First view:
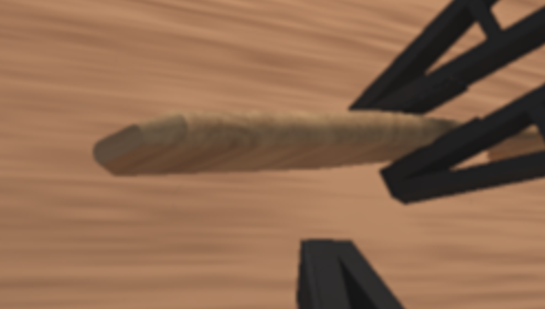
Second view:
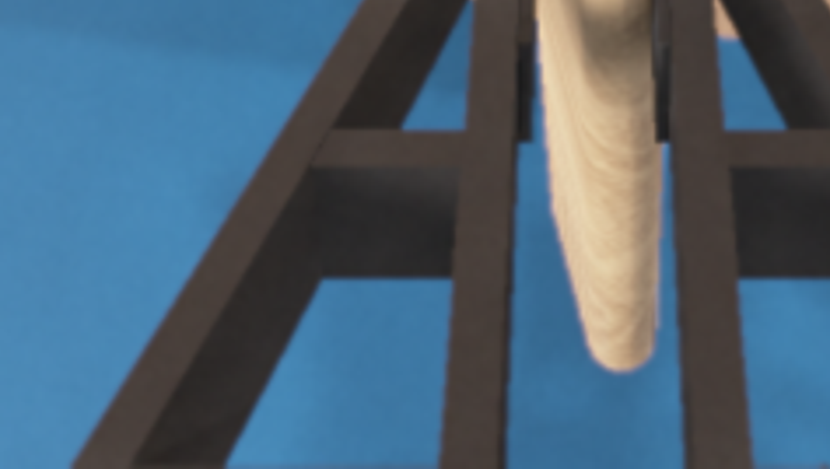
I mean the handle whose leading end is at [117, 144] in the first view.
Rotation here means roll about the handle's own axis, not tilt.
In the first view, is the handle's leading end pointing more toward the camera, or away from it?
Toward
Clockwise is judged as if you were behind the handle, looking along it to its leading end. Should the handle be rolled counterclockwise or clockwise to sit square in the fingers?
Clockwise
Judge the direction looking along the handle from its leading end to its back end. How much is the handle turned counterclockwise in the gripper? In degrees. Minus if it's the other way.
-15
